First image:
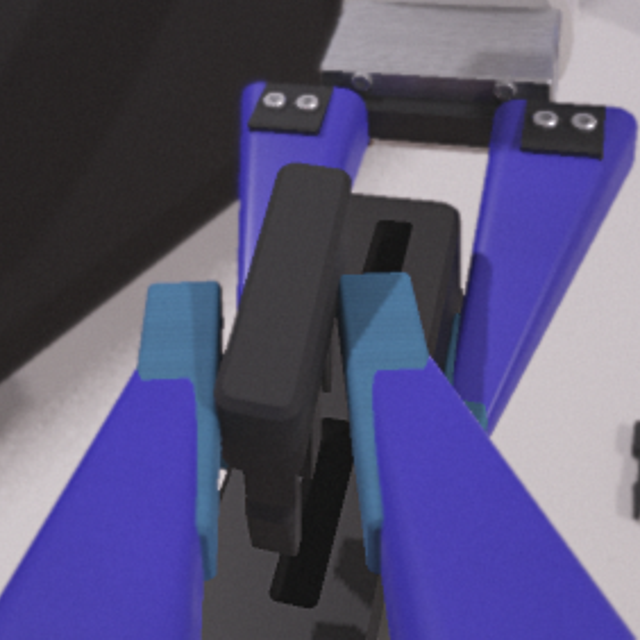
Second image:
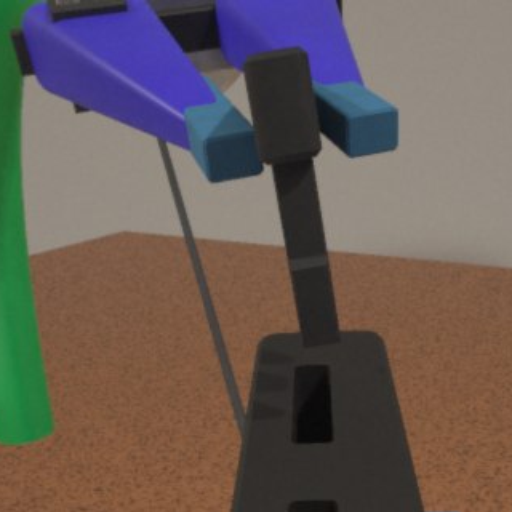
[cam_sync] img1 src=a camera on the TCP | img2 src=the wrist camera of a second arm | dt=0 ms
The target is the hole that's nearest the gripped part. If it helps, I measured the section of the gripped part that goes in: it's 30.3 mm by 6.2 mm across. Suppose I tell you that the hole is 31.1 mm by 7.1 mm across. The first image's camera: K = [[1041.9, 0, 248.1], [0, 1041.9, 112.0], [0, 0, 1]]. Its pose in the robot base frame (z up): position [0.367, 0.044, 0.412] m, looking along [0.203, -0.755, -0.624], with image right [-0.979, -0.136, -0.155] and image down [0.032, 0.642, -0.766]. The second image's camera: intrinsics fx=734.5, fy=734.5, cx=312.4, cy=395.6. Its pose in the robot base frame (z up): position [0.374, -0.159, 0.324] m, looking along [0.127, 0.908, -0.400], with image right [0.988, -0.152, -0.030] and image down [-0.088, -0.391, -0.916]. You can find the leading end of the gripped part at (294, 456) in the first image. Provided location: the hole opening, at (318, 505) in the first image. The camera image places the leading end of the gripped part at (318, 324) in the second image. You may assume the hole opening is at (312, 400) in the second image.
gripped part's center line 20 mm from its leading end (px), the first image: (292, 381)
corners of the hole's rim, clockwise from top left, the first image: (320, 416), (363, 423), (316, 610), (266, 599)
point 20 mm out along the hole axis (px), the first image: (305, 420)
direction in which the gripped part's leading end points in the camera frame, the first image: [0.05, 0.70, 0.71]
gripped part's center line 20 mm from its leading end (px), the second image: (299, 210)
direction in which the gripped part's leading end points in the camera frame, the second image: [0.16, 0.93, 0.33]
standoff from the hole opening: 14.0 mm
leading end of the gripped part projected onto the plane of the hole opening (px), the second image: (321, 395)
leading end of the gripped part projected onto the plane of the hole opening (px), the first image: (304, 513)
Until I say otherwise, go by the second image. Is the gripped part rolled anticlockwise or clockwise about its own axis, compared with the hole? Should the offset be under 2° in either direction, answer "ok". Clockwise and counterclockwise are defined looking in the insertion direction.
anticlockwise
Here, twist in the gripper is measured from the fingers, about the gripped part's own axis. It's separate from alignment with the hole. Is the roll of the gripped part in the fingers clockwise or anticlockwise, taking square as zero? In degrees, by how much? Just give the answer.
15° clockwise
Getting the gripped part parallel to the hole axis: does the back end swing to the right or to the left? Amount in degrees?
7° right
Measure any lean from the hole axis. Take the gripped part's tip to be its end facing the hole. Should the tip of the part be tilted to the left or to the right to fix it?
The tip should be tilted to the left.
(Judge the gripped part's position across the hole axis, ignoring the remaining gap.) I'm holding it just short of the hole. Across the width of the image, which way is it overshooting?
To the right.
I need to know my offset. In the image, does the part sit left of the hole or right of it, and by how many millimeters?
Right of it, 1.7 mm
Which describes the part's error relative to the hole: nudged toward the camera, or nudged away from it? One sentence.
It's nudged away from the camera.
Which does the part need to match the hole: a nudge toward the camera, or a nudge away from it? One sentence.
It needs a nudge toward the camera.
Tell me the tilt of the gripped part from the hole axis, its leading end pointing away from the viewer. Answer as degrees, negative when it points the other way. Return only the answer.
-7
